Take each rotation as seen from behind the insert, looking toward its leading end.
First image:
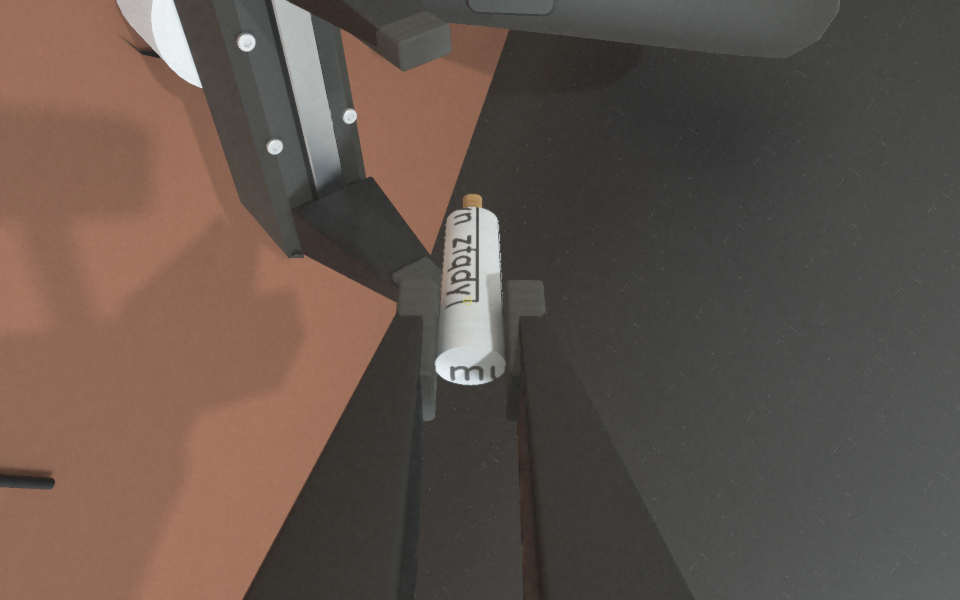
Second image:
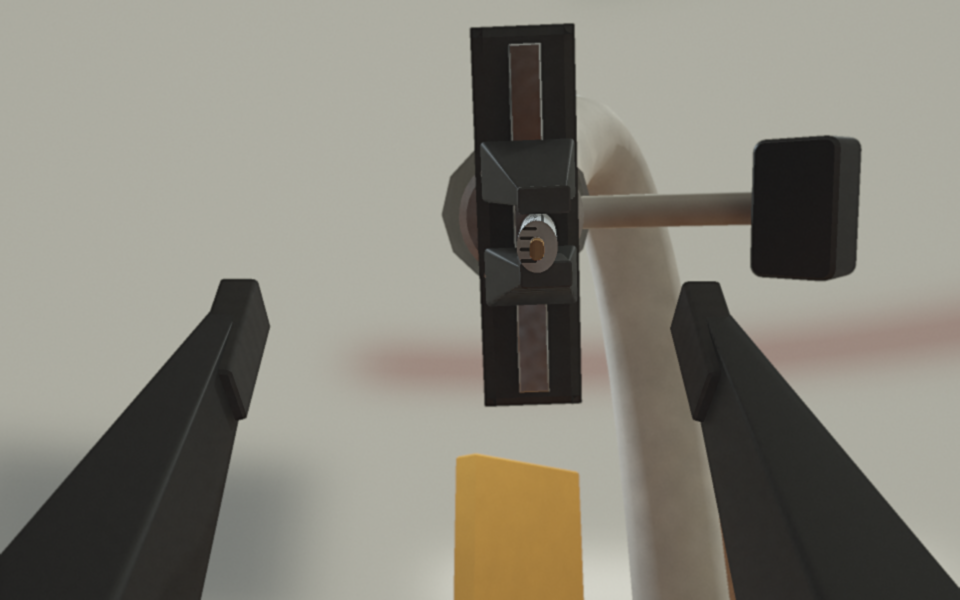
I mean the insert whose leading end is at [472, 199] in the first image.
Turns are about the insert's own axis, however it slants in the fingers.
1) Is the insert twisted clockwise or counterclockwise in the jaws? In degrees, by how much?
counterclockwise, 1°

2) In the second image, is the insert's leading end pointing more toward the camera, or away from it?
toward
